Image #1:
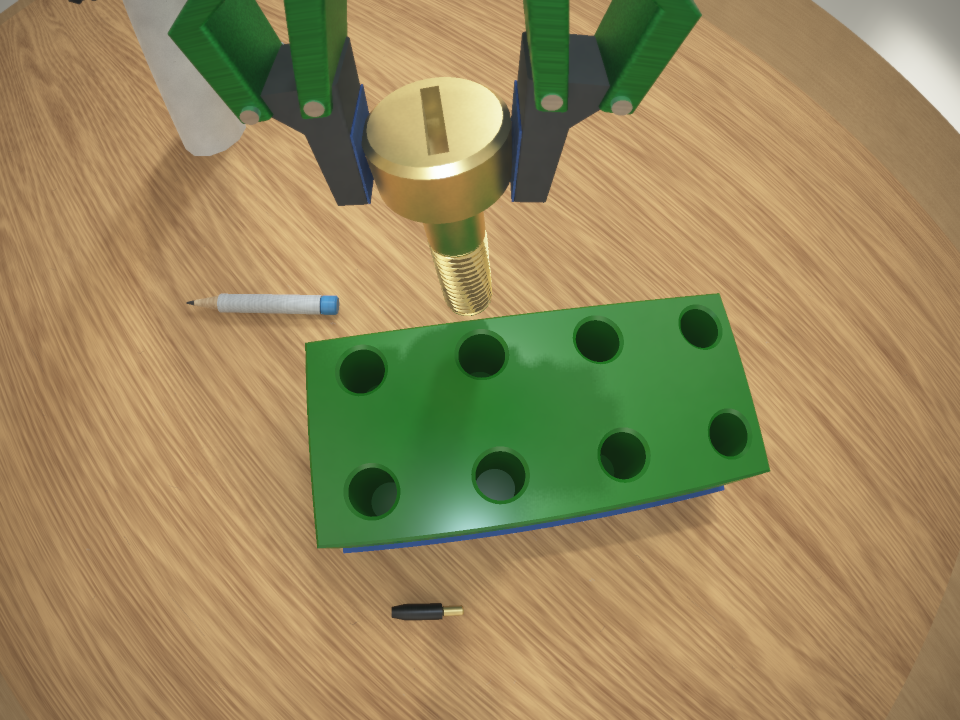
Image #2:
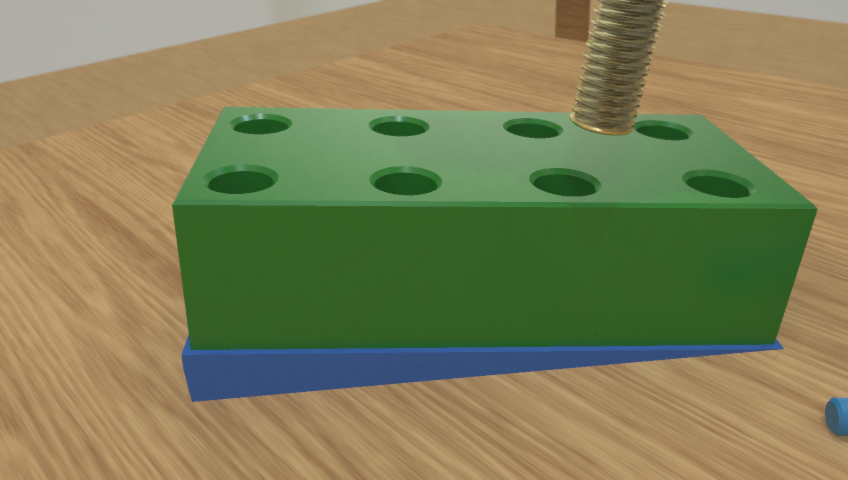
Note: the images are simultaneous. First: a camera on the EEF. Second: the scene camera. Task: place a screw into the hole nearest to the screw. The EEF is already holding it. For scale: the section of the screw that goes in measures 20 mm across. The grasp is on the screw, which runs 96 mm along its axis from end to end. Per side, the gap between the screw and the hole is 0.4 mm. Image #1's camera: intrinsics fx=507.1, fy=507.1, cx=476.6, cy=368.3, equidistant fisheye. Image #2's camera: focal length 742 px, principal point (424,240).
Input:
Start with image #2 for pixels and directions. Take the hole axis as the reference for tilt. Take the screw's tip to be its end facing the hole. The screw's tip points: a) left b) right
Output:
a
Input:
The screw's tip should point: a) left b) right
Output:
b
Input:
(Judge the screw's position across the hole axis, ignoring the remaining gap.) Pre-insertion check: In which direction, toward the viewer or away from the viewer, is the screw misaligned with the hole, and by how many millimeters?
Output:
Toward the viewer, 14.3 mm
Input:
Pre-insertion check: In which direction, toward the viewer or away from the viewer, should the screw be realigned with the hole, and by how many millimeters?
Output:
Away from the viewer, 14.3 mm
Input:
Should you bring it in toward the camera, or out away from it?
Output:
Out away from it
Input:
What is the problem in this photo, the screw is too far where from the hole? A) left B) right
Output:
B
